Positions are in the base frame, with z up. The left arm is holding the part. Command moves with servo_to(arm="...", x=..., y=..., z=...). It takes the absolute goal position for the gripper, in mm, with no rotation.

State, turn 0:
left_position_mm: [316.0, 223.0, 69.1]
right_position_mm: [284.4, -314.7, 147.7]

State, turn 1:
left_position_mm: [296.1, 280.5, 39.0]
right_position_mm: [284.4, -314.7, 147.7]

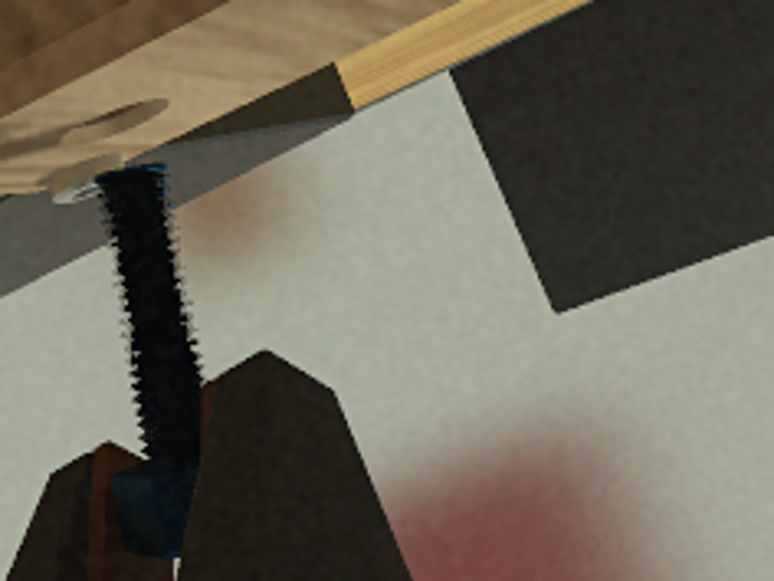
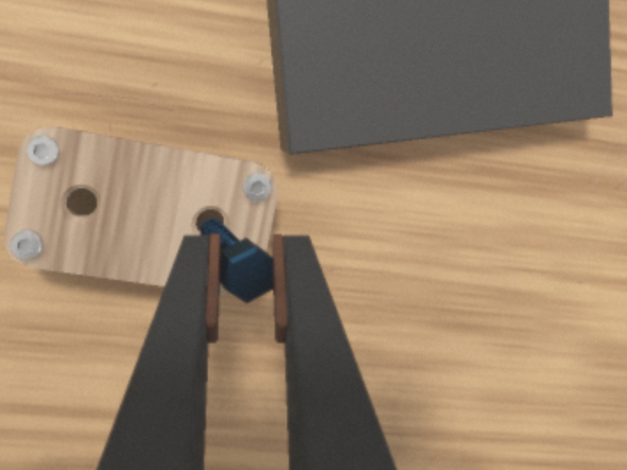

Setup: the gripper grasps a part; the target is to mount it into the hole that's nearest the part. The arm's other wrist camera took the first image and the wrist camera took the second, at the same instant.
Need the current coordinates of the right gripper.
[284.4, -314.7, 147.7]
